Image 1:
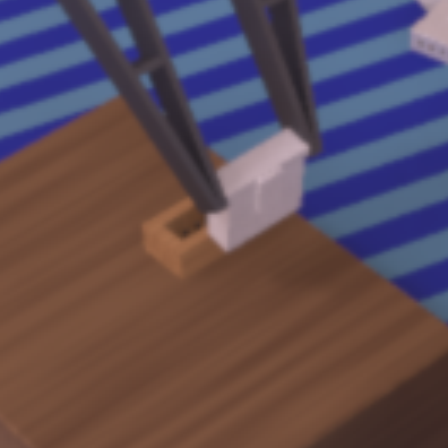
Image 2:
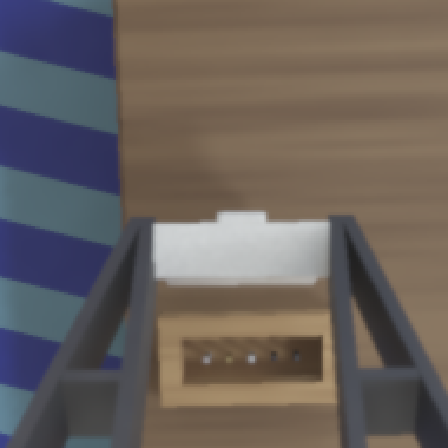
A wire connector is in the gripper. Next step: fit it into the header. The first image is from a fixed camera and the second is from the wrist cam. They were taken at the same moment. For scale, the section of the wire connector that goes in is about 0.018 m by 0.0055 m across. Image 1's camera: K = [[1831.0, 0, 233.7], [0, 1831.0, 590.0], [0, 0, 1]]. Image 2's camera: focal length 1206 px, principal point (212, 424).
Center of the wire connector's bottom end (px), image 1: (255, 221)
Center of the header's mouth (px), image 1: (209, 210)
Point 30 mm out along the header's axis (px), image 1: (198, 84)
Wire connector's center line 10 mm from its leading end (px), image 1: (256, 185)
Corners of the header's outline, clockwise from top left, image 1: (162, 224), (235, 180), (255, 196), (182, 240)
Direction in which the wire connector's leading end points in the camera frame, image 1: [-0.02, 0.50, 0.87]
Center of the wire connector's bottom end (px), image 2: (240, 262)
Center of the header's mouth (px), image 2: (251, 360)
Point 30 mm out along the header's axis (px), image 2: (250, 398)
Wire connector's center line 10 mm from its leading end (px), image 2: (241, 255)
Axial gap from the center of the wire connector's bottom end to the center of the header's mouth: 4.9 mm
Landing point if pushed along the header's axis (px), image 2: (241, 260)
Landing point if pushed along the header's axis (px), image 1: (256, 240)
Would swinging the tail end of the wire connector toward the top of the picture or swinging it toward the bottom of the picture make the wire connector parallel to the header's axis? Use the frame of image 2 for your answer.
Down
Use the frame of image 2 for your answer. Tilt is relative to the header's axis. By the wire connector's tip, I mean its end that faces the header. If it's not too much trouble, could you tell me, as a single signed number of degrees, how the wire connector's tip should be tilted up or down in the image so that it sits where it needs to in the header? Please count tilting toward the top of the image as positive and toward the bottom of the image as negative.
+8°
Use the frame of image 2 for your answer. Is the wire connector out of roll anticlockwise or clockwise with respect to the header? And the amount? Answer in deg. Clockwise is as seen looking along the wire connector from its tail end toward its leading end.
1 degree clockwise
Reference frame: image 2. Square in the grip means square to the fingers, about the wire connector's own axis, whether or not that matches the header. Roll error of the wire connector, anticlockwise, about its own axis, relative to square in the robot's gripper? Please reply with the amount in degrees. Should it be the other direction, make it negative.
0
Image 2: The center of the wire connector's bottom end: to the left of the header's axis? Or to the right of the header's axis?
Left
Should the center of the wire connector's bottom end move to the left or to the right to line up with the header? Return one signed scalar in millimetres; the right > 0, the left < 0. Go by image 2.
1.4
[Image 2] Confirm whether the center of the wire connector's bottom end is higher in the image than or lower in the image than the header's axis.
Higher
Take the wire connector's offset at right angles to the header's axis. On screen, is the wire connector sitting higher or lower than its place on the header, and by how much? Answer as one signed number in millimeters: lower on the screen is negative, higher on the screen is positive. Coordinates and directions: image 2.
+13.0 mm
